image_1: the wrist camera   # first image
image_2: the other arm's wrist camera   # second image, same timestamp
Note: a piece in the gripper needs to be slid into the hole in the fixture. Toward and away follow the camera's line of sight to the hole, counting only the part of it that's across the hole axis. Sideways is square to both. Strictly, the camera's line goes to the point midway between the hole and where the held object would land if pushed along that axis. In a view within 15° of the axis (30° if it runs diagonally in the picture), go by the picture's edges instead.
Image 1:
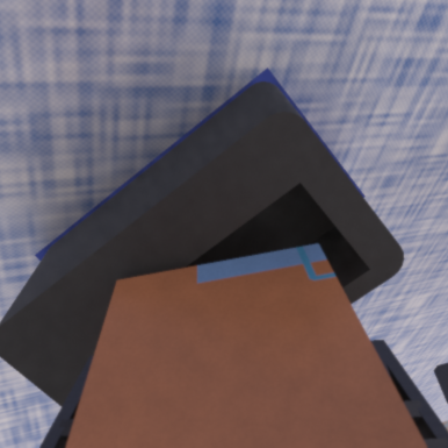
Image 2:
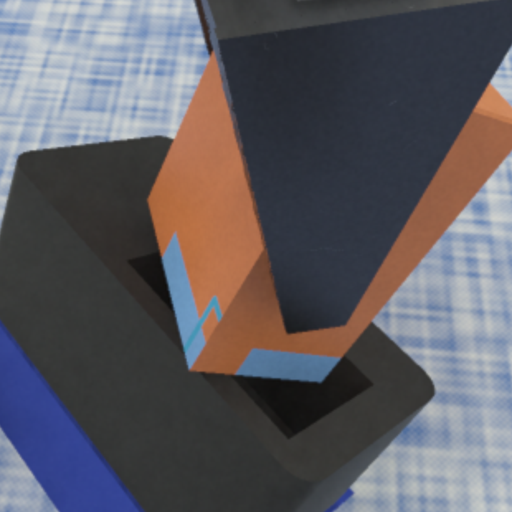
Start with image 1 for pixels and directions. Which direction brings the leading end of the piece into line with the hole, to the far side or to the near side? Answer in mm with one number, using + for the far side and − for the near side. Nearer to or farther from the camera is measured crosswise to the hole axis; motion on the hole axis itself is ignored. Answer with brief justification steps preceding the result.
Image 1: leading end at (227, 311), hole at (254, 285)
Image 2: leading end at (227, 286), hole at (250, 322)
Let g be the gap along the axis, d the offset away from image 1's camera, and s the offset to the right in image 1
s ≈ -7.3 mm
In image 1 it looks 5.2 mm out along the axis: 0.56 g + 0.83 d + 0.05 s = 5.2
In image 2 it looks 4.1 mm out along the axis: 0.79 g - 0.33 d - 0.52 s = 4.1
Solving: g = 2.5 mm, d = 5.0 mm
So: -5.0
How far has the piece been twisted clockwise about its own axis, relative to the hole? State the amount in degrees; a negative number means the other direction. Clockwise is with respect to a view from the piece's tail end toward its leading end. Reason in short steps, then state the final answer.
Across its leading end, its midline runs from (133, 328) to (322, 294)
Matched to the hole, that would run from (155, 363) to (304, 255)
So it's rolled about 29° clockwise
So: 29
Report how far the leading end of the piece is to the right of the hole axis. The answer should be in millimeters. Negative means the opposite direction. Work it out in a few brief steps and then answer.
Leading end at (227, 311), hole at (254, 285)
Gap along the axis ≈ 2.6 mm
Pushed straight in, it lands at (227, 304)
Its miss has a component of 28.9 px left
Scale that way ≈ 3.98 px/mm
Offset = 28.9 / 3.98 = 7.3 mm
So: -7.3
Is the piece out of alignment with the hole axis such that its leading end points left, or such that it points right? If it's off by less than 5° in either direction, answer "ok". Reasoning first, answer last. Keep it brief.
Leading end at (227, 311)
30 mm back along its center line: (237, 408)
If it were straight, that would be at (233, 411)
The difference has a component of 4.7 px right
At about 5.36 px/mm, that's 4.7 / 5.36 = 0.9 mm
Its tail end leans asin(0.9 / 30) = 2° that way, so its leading end points left
So: ok
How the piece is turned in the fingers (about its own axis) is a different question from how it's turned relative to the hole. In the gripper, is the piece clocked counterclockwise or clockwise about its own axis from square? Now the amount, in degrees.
Counterclockwise, 7°
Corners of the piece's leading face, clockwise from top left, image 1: (120, 280), (316, 244), (327, 339), (145, 373)
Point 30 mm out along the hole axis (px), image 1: (268, 375)
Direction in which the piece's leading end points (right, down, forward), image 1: [-0.06, -0.31, 0.95]
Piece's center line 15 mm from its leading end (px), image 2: (258, 234)
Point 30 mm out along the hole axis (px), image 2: (317, 211)
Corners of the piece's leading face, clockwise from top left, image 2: (149, 203), (255, 223), (316, 381), (190, 370)
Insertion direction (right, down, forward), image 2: [-0.36, 0.70, 0.62]
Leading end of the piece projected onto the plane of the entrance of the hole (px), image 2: (222, 294)
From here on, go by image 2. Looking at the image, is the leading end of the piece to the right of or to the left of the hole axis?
Left
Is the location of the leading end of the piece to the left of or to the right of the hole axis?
Left
